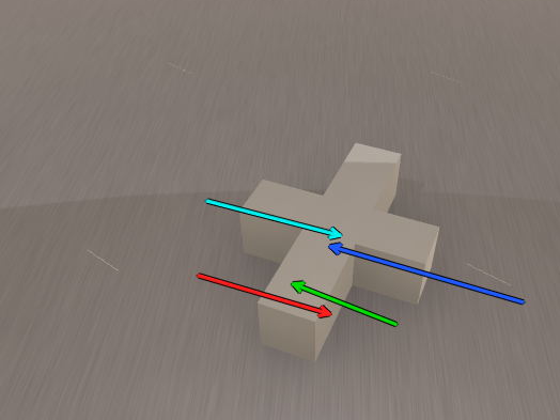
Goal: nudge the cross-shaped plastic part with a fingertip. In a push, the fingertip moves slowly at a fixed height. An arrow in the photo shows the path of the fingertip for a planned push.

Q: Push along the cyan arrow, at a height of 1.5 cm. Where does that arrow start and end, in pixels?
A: From (207, 201) to (339, 235)

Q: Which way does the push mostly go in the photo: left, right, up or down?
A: right

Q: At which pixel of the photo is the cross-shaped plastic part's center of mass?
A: (337, 240)

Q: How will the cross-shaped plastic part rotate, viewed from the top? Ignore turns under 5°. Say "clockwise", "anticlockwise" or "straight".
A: straight
